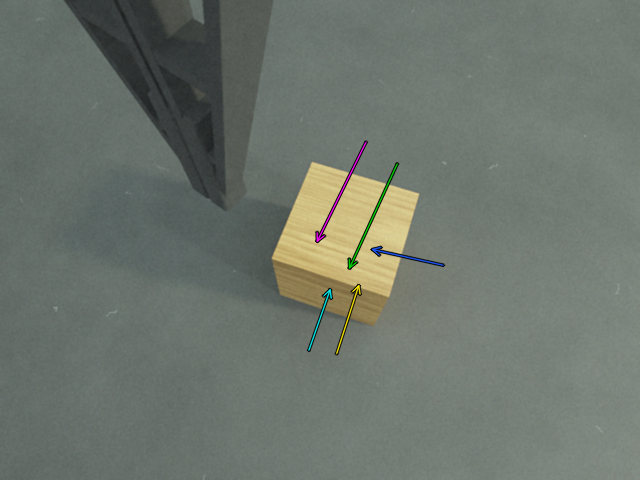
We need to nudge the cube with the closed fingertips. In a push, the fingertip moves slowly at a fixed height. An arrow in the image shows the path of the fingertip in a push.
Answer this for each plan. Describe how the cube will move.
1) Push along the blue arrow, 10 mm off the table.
It slides, and turns counterclockwise by about 25° (seen from above).
